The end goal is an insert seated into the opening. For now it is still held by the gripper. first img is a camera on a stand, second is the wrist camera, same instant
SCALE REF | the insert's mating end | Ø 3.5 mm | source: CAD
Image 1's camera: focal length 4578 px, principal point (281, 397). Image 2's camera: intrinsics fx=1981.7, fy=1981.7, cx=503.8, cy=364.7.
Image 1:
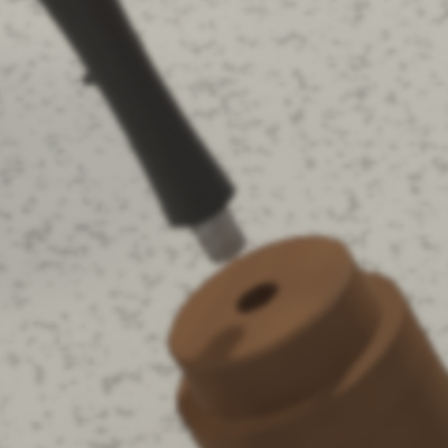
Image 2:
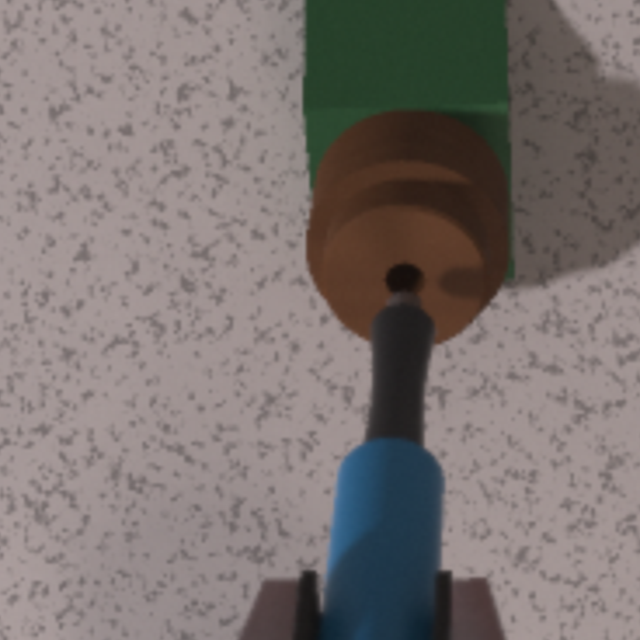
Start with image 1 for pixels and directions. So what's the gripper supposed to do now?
It's lined up and straight, so push it straight in.
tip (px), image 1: (228, 250)
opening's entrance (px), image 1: (256, 297)
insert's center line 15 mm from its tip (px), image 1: (141, 102)
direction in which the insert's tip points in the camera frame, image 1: [0.45, 0.76, 0.48]
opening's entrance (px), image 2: (405, 280)
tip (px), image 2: (405, 305)
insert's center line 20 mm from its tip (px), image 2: (395, 423)
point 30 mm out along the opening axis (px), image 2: (391, 457)
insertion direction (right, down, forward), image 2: [0.00, -0.55, 0.84]
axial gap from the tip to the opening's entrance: 5.0 mm
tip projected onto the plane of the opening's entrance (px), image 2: (407, 279)
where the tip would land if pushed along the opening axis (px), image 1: (257, 299)
